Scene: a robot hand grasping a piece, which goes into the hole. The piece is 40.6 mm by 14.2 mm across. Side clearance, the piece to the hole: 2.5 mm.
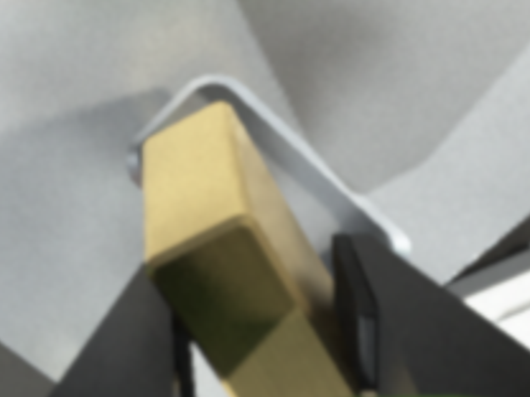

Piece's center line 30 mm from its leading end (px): [270, 345]

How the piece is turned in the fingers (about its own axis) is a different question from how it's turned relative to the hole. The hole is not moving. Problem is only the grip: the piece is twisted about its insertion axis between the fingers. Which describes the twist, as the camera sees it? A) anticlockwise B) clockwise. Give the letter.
A
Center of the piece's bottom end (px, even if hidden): [246, 226]
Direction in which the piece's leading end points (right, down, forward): [0.03, -0.48, 0.88]
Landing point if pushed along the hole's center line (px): [238, 196]
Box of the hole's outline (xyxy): [126, 75, 409, 328]

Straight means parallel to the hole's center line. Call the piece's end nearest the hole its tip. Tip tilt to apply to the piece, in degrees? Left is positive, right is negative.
+2°

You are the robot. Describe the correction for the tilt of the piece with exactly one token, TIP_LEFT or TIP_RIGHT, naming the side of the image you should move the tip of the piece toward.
TIP_LEFT
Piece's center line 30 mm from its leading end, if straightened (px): [278, 338]

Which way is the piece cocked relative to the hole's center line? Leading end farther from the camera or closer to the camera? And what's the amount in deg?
Closer, 1°
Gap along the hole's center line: 10.5 mm

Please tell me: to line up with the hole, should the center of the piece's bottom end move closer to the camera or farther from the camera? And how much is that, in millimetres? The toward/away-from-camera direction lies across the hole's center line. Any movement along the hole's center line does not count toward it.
Farther, 4.0 mm

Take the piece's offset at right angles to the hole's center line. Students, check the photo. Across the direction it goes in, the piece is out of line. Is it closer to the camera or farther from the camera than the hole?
Closer
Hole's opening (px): [271, 209]

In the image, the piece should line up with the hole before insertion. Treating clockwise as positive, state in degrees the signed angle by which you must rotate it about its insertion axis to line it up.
-16°

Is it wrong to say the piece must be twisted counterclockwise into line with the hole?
No
